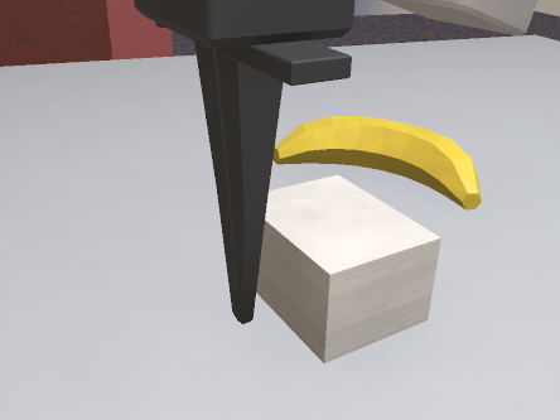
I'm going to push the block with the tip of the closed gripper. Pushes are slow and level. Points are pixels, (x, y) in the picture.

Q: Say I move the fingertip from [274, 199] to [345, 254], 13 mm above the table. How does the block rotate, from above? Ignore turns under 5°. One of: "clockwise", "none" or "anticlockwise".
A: clockwise
